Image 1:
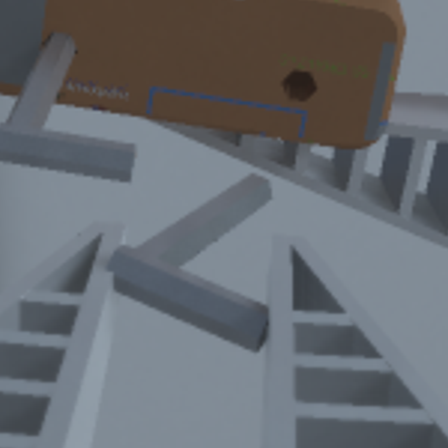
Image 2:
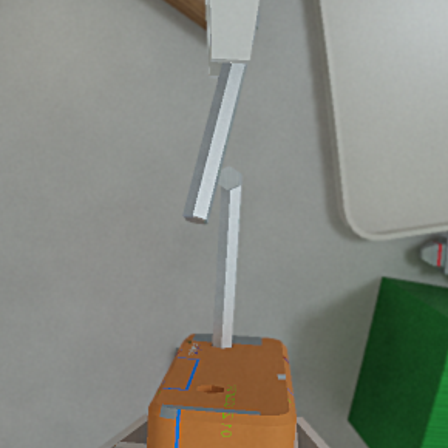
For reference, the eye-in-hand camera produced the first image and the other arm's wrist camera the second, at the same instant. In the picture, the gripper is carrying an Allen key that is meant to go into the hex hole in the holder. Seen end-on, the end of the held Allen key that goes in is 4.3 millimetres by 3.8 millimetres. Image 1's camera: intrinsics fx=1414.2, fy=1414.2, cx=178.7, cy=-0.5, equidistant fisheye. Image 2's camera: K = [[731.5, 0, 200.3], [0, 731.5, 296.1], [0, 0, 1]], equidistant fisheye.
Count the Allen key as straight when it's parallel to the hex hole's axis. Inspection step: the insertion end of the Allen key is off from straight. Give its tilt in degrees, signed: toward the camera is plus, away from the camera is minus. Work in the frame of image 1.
-12°
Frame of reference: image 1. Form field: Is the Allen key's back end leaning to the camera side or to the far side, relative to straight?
The back end leans 12° to the camera side.
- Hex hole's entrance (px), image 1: [299, 85]
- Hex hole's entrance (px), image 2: [210, 389]
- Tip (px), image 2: [194, 220]
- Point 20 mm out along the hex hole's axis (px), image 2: [217, 260]
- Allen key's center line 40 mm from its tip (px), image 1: [125, 280]
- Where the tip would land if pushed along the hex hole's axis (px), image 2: [186, 379]
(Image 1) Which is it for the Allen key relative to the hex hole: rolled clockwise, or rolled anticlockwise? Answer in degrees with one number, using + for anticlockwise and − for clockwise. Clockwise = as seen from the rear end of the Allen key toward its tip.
-7
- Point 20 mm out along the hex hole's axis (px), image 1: [301, 145]
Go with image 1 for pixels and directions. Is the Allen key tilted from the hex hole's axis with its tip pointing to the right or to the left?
Right
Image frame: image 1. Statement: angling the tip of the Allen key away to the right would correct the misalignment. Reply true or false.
false
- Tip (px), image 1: [256, 190]
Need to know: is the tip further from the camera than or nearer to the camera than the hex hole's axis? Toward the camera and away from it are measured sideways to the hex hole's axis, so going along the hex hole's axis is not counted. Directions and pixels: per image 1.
Further
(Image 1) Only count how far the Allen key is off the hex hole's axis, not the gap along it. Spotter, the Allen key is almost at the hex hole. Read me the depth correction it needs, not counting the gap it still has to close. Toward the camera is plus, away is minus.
+3 mm
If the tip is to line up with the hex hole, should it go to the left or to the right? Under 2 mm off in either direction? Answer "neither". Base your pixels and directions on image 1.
Right
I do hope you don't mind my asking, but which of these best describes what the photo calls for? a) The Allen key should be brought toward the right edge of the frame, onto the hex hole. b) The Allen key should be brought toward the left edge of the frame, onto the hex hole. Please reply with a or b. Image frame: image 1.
a
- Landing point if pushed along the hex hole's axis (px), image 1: [260, 109]
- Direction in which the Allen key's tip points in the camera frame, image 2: [-0.24, 0.96, -0.15]
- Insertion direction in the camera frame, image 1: [0.07, -0.29, 0.95]
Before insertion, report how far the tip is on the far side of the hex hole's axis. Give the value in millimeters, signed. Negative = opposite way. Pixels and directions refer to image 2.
+5
